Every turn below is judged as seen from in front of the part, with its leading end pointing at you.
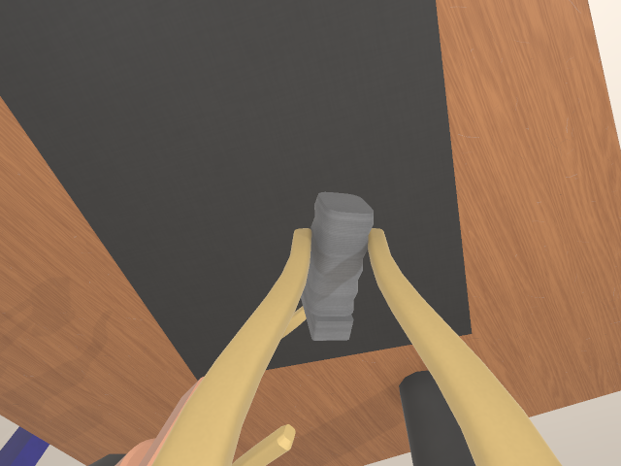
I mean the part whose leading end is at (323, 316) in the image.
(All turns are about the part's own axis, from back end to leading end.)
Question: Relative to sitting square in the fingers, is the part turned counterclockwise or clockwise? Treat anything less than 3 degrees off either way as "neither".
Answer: clockwise

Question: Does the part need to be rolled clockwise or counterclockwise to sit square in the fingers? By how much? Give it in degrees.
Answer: counterclockwise, 13 degrees
